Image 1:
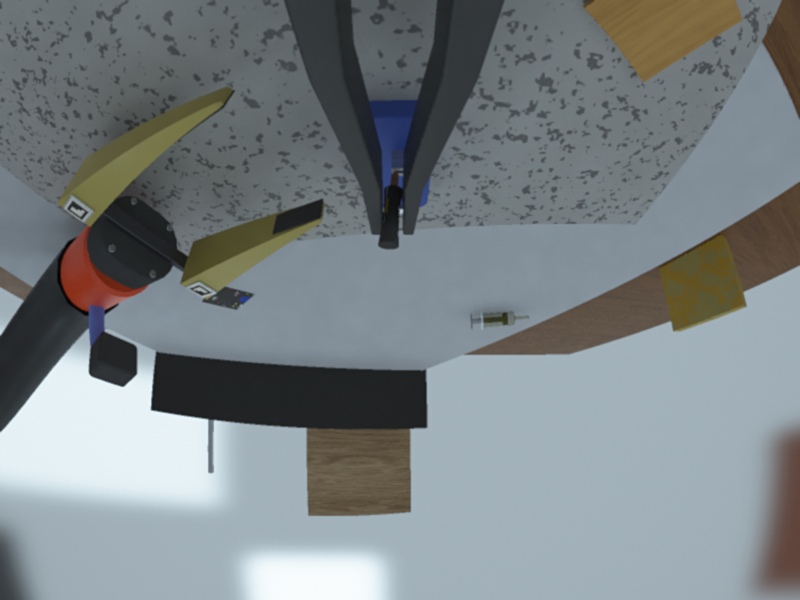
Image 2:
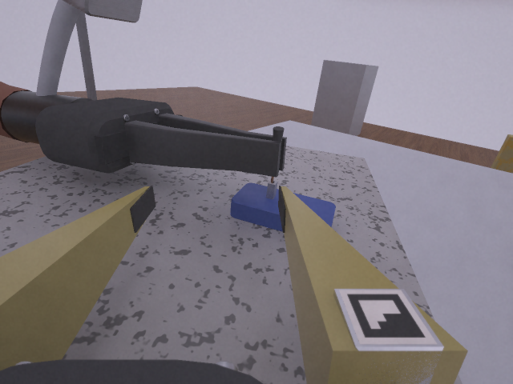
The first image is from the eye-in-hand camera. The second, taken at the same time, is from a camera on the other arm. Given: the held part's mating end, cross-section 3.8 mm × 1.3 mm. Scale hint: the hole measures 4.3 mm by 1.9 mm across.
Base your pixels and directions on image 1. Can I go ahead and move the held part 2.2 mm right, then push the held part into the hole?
No. Tilt the held part's tail end 4 deg right, pivoting on its tip. Then make that move, and slide it straight in.
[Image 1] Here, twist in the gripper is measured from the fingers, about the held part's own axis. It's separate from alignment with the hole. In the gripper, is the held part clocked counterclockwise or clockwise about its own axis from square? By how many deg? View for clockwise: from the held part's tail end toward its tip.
Can't tell exactly from this view: probably between 39 deg clockwise and 7 deg counterclockwise. I'd look again from closer, or from another side.
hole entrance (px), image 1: (400, 172)
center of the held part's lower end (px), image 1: (395, 172)
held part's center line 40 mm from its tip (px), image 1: (388, 244)
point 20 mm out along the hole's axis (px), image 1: (400, 205)
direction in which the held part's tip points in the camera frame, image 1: [0.07, -0.94, 0.33]
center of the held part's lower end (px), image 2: (271, 182)
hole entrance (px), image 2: (272, 182)
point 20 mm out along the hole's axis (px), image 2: (276, 156)
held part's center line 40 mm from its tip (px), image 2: (278, 129)
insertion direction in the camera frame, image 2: [-0.10, 0.88, 0.45]
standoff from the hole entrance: 0.2 mm
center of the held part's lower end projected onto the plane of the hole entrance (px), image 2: (271, 183)
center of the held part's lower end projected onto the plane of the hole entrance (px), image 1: (395, 171)
